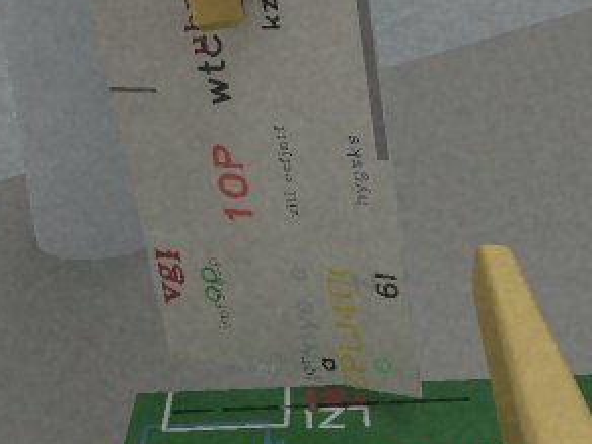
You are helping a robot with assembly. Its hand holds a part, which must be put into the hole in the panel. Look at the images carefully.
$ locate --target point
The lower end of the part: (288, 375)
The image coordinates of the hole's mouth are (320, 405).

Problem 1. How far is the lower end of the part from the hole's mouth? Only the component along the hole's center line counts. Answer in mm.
5 mm
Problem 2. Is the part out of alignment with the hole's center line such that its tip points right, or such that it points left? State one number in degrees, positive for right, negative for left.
6
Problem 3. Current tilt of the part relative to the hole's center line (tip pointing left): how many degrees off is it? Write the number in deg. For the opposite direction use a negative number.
-6
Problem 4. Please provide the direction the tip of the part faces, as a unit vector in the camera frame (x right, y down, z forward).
[0.16, 0.90, 0.40]
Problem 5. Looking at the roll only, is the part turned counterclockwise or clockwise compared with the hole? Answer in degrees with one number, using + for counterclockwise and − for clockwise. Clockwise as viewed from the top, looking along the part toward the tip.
-31
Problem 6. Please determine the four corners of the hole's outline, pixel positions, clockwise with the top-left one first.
(179, 409), (463, 397), (464, 401), (178, 413)
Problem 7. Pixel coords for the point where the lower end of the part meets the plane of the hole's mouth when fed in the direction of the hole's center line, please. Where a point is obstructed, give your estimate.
(289, 398)
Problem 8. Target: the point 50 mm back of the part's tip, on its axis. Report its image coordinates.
(241, 115)
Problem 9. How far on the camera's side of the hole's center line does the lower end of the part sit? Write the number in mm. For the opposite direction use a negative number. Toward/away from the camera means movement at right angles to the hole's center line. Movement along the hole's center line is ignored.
-3
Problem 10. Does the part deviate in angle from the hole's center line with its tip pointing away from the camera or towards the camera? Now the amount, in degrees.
0 degrees
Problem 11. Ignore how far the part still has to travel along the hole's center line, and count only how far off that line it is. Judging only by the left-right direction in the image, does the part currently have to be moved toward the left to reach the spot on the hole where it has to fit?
No
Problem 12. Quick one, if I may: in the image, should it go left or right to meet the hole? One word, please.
right
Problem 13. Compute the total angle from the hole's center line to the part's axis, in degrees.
6 degrees
